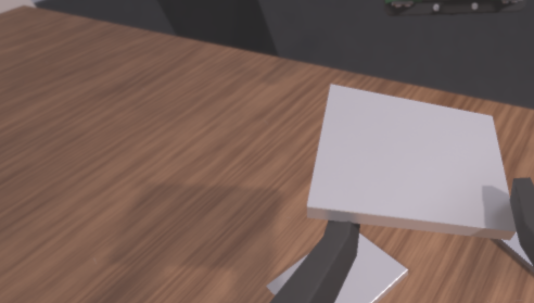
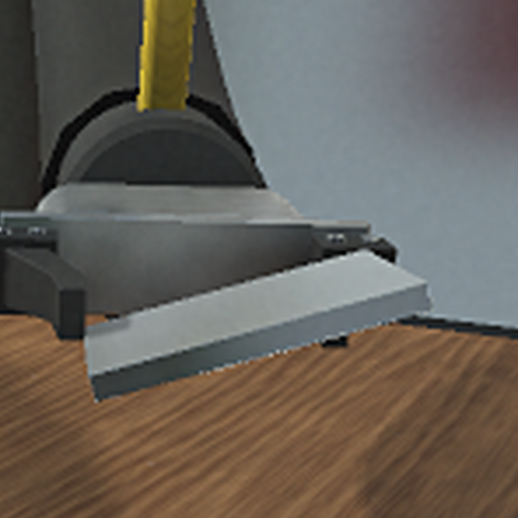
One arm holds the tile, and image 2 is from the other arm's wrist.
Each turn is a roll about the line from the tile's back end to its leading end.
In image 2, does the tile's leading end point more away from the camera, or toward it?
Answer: toward

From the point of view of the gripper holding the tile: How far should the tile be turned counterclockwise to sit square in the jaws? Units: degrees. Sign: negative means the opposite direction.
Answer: 17

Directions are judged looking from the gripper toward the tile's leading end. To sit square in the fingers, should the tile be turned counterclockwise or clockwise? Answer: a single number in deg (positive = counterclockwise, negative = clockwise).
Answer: 17

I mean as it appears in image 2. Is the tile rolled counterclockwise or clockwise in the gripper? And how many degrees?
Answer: 17 deg counterclockwise
